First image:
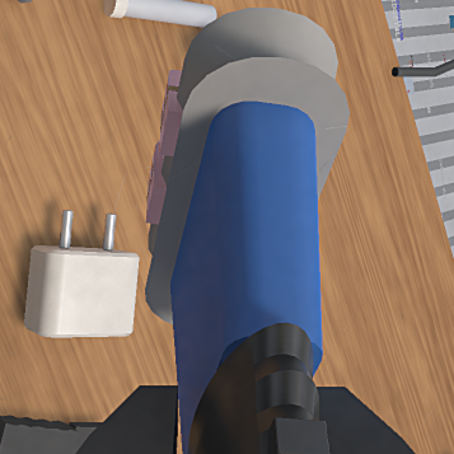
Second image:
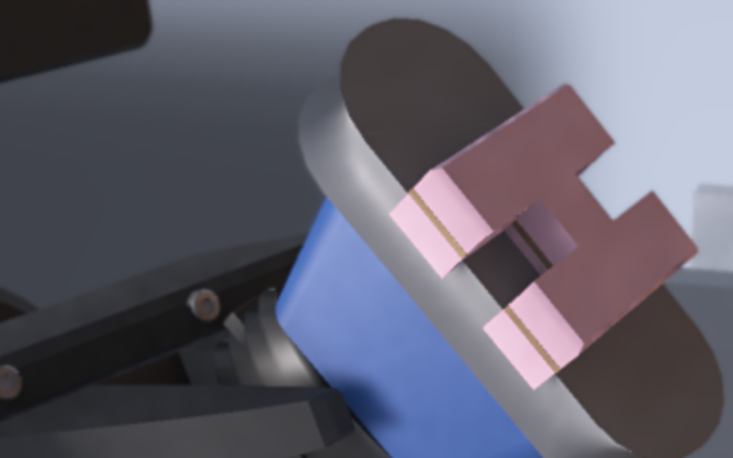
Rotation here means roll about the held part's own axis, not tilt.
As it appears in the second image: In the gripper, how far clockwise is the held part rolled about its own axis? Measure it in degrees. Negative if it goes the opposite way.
-11

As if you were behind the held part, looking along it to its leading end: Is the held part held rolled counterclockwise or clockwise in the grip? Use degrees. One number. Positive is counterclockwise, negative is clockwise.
-11
